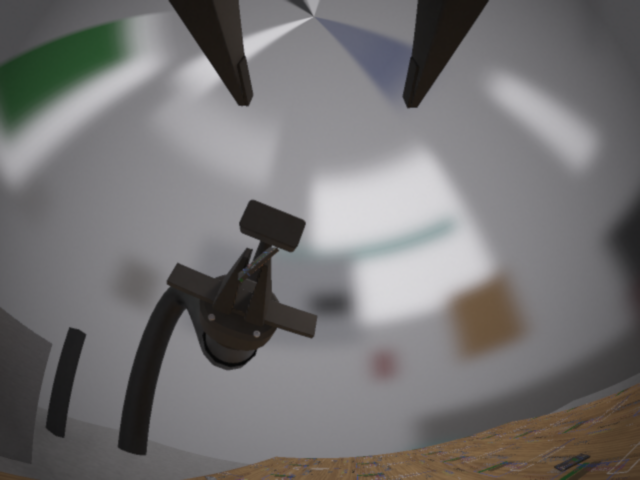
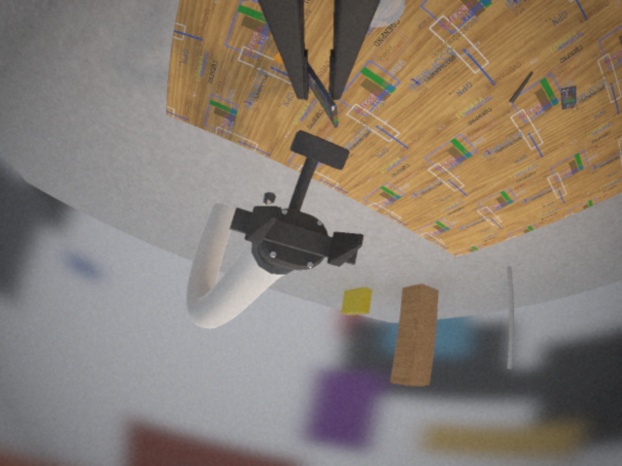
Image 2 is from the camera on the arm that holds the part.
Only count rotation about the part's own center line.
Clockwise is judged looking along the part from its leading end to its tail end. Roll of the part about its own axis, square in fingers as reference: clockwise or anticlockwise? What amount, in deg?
Clockwise, 29.6 degrees

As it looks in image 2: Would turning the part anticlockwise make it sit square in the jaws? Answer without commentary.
No

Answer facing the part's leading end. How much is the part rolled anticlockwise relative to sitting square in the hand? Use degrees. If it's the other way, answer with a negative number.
-29.6

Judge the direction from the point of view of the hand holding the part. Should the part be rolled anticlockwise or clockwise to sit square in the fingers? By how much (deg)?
Clockwise, 29.6 degrees
